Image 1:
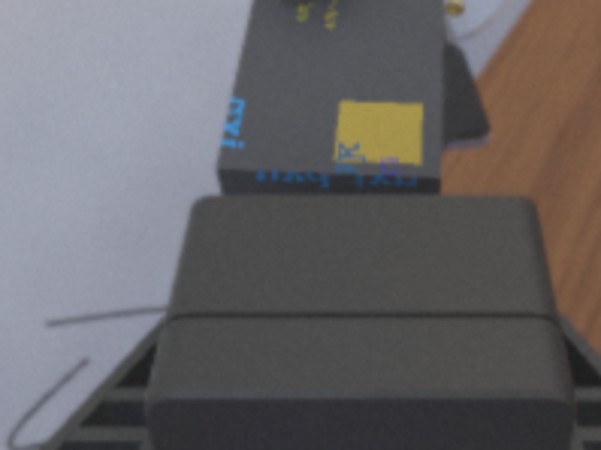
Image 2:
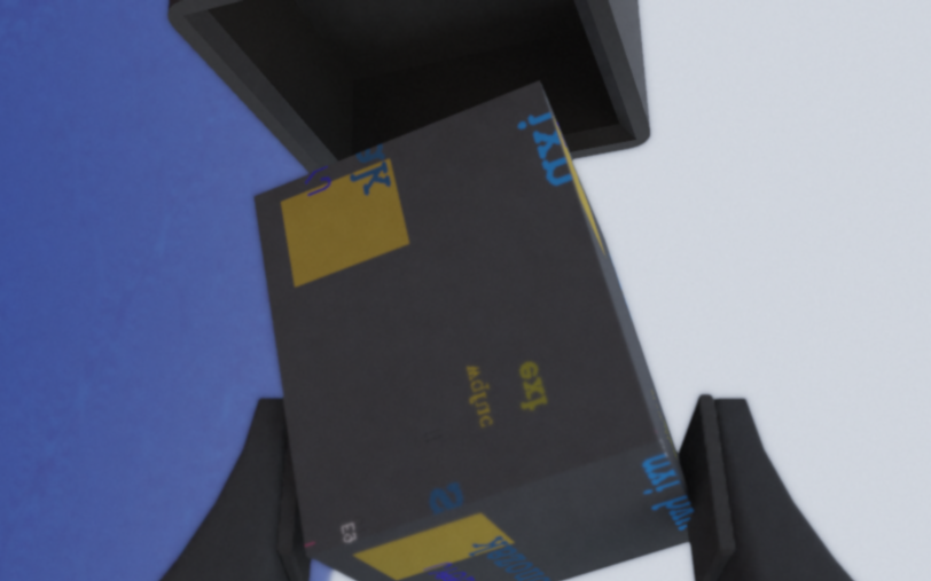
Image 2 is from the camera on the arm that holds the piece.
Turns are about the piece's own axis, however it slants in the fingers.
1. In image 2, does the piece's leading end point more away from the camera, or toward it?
away

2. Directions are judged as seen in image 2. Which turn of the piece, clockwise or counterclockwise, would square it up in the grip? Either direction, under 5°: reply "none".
clockwise
